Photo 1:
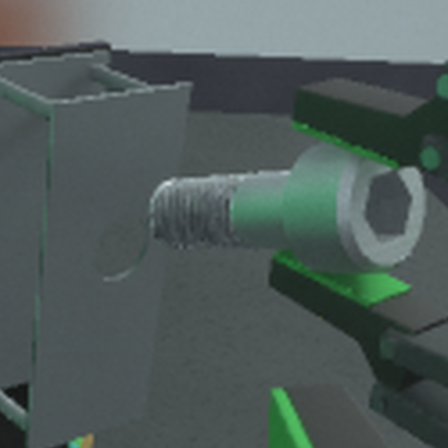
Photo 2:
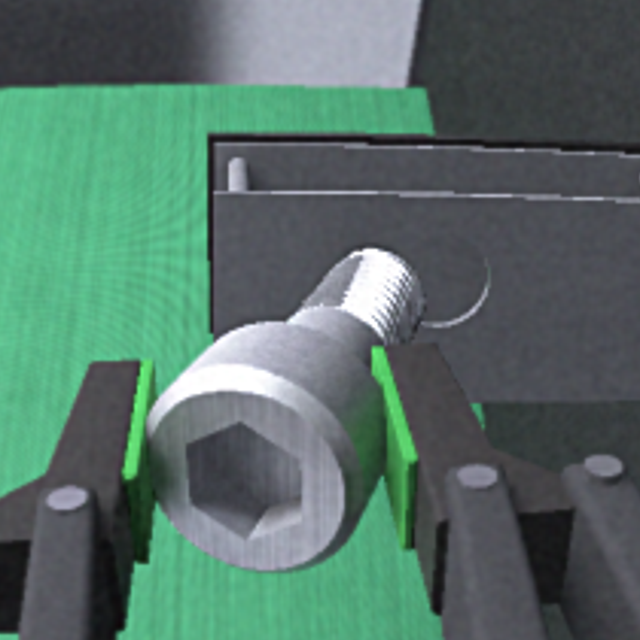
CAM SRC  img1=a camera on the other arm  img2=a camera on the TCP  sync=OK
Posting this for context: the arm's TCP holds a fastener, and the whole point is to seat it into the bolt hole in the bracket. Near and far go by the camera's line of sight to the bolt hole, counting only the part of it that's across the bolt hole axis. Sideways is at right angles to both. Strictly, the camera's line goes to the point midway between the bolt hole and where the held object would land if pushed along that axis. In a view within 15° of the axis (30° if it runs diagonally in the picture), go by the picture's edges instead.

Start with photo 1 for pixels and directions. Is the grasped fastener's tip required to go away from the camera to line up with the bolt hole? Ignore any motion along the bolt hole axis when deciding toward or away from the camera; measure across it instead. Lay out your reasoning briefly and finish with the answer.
Photo 1: tip at (172, 214), bolt hole at (121, 247)
Photo 2: tip at (376, 297), bolt hole at (441, 281)
Let g be the gap along the axis, d the offset away from photo 1's camera, and s the offset downward in photo 1
s ≈ -15.4 mm
In photo 1 it looks 7.4 mm out along the axis: 0.73 g + 0.69 d + 0.02 s = 7.4
In photo 2 it looks -12.3 mm across the axis (right is positive): 0.88 d + 0.48 s = -12.3
Solving: g = 15.8 mm, d = -5.6 mm
=> Yes
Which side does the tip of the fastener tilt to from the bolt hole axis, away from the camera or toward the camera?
Away
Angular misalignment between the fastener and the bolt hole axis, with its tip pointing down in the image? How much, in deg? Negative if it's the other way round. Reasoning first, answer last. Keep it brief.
Tip at (172, 214)
50 mm back along its center line: (313, 209)
If it were straight, that would be at (304, 283)
The difference has a component of 68.5 px up in the image
At about 4.14 px/mm, that's 68.5 / 4.14 = 16.5 mm
Its back end leans asin(16.5 / 50) = 19° that way, so its tip points down in the image
=> 19
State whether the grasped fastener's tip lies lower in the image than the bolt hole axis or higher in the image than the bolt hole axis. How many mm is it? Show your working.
Tip at (172, 214), bolt hole at (121, 247)
Gap along the axis ≈ 16.0 mm
Pushed straight in, it lands at (136, 195)
Its miss has a component of 52.9 px up in the image
Scale that way ≈ 3.43 px/mm
Offset = 52.9 / 3.43 = 15.4 mm
=> Higher, 15.4 mm
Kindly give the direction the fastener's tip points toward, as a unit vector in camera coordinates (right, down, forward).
[-0.56, -0.10, 0.82]
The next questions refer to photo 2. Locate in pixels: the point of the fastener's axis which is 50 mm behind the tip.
(295, 411)
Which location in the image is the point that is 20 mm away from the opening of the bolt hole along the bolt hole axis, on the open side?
(461, 322)
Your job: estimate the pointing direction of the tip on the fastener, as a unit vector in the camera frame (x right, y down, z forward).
[0.39, -0.37, 0.85]
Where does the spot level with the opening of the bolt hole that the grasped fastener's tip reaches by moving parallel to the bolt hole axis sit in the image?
(366, 266)
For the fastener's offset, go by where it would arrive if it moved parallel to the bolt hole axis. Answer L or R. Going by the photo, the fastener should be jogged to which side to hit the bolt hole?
R
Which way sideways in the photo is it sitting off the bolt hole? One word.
left
